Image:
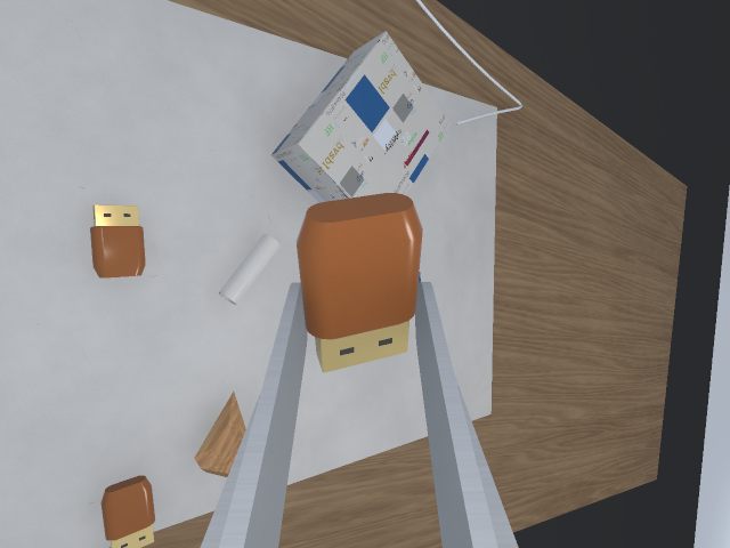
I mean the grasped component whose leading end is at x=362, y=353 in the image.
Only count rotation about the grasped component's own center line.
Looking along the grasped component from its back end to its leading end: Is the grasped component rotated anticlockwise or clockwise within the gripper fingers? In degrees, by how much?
anticlockwise, 18°
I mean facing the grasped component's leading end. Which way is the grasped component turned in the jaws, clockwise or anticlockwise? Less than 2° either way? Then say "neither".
clockwise
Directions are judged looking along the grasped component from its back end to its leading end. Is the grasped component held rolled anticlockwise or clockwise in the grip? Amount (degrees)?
anticlockwise, 18°
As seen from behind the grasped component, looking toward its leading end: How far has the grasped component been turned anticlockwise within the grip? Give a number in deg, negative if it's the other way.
18
